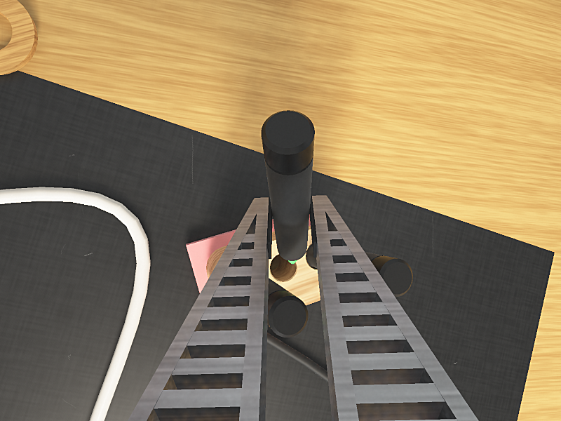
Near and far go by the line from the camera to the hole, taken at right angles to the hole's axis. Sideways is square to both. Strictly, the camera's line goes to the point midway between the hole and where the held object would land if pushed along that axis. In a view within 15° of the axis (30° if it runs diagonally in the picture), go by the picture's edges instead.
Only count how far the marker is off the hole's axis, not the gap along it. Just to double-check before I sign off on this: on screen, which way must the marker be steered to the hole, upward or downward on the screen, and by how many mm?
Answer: Downward, 3 mm
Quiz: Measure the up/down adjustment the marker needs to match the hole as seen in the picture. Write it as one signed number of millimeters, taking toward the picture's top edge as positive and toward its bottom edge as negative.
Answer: -3 mm
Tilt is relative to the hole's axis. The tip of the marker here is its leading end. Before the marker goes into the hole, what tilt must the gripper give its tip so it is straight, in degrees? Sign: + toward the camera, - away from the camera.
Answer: +26°
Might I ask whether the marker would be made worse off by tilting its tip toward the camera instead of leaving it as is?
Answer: No
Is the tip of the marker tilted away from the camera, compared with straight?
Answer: Yes
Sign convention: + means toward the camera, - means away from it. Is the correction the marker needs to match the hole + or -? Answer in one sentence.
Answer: The correction is +.
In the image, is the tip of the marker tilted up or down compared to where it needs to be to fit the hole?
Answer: down
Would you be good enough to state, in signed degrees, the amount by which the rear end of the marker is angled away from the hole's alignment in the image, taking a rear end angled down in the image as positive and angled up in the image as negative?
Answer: -15°
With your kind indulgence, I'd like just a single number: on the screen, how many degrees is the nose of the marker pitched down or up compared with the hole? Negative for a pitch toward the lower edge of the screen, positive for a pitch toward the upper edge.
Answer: -15°
